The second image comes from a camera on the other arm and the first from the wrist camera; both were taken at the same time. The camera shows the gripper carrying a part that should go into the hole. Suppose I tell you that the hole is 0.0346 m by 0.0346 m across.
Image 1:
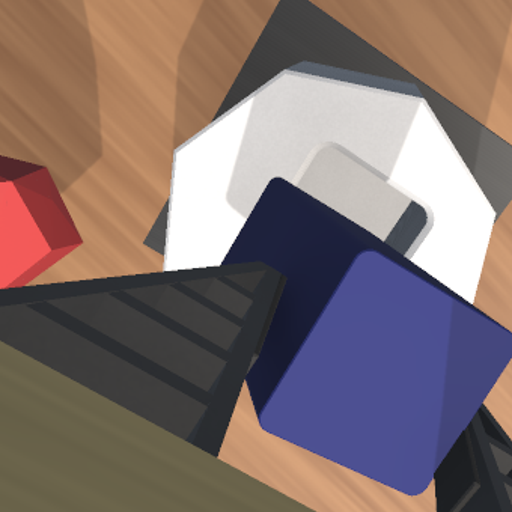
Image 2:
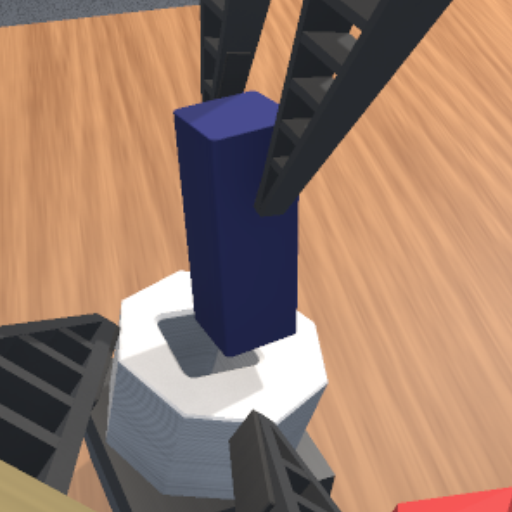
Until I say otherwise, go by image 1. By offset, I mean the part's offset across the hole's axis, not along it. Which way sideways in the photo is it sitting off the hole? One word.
left
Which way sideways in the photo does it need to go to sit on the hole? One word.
right
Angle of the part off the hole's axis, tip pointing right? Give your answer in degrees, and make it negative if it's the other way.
-14.6
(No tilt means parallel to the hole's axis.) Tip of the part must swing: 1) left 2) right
2
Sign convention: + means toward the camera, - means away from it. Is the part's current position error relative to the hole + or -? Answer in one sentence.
The error is -.
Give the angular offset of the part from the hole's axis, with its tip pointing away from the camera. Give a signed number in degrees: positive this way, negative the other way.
7.7
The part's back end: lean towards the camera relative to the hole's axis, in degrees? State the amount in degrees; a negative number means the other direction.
7.7
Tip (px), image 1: (295, 258)
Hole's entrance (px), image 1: (344, 232)
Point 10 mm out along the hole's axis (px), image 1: (342, 242)
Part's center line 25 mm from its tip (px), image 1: (315, 283)
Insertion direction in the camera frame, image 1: [-0.02, -0.38, 0.93]
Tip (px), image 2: (244, 325)
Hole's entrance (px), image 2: (208, 338)
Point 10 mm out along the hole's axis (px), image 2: (213, 321)
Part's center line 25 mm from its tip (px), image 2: (242, 271)
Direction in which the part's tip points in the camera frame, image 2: [0.07, 0.76, 0.65]
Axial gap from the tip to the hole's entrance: 13.4 mm
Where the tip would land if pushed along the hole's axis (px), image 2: (237, 348)
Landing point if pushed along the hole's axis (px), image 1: (300, 244)
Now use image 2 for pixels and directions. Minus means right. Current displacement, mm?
-12.3 mm
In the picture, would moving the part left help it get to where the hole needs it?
Yes
